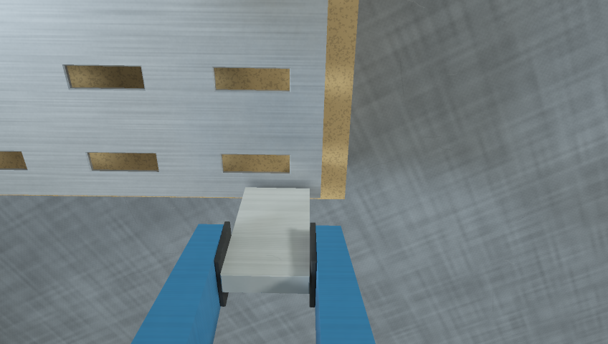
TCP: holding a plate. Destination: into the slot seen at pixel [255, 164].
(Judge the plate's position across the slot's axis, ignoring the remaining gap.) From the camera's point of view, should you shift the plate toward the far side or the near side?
The near side
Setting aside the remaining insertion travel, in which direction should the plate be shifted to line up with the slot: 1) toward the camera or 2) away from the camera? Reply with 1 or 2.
1
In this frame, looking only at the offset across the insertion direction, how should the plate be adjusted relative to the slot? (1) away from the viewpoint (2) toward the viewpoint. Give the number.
2
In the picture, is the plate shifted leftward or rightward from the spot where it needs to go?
It's shifted rightward.
